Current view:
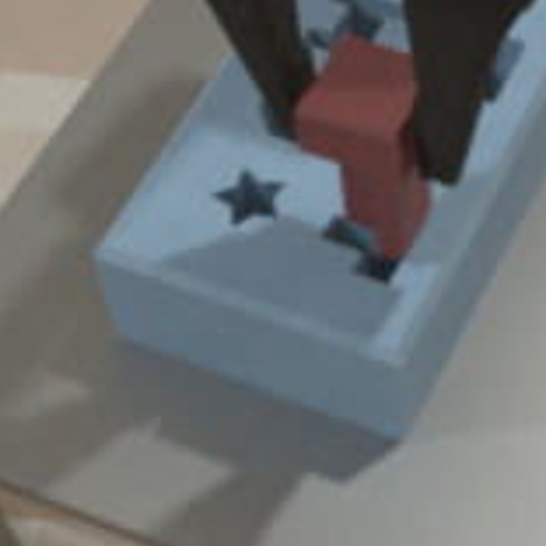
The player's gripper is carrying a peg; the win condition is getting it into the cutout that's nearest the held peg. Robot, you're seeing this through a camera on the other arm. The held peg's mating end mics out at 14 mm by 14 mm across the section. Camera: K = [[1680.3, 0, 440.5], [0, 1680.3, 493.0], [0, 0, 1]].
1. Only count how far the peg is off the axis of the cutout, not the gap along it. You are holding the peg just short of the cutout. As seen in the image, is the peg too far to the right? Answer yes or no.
Yes
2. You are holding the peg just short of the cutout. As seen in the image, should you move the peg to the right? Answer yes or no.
No
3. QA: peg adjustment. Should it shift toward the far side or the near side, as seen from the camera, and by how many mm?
Near side, 2 mm
